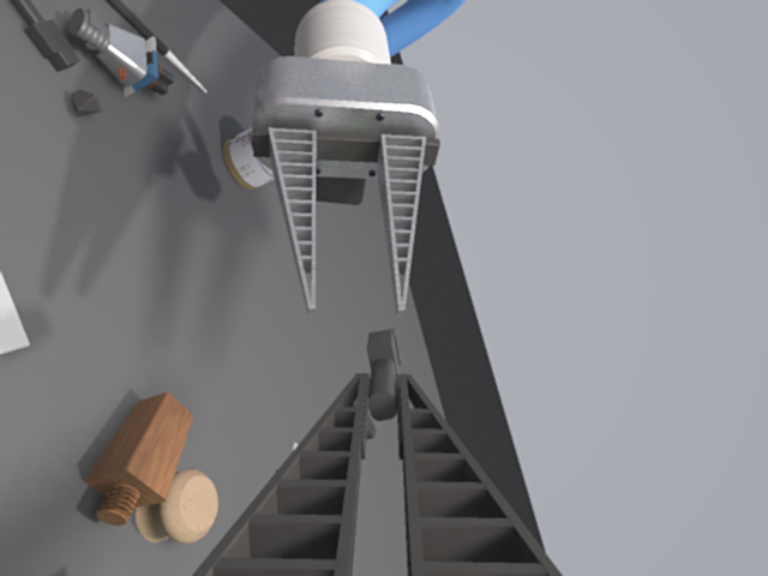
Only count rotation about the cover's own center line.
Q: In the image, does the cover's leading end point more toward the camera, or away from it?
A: Away
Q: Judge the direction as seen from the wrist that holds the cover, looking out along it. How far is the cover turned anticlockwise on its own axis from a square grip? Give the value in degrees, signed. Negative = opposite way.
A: 11
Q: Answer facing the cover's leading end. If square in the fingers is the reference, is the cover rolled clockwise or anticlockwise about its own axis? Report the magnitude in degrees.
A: Clockwise, 11°
